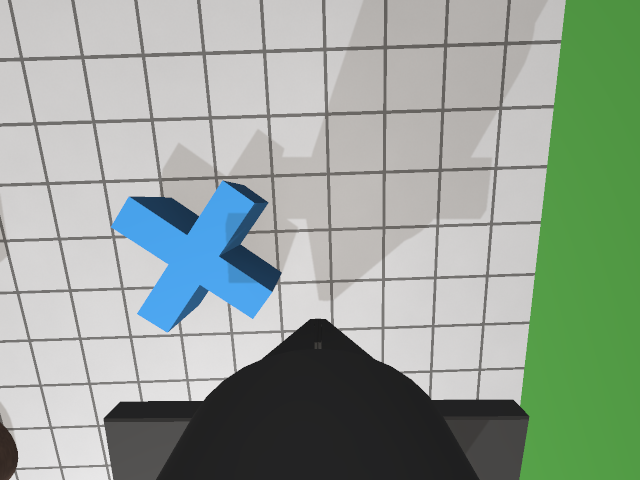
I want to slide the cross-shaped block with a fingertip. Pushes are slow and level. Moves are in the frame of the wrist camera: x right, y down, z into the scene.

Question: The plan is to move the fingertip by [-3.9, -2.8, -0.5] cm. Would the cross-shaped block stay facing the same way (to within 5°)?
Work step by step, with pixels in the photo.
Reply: The push goes from [317, 323] to [239, 271].
In the photo, it goes mostly left.
The center of mass is at [208, 253].
The push's line passes through the center of mass.
Pushing left, through the center of mass, slides it with almost no turn.
Answer: Yes
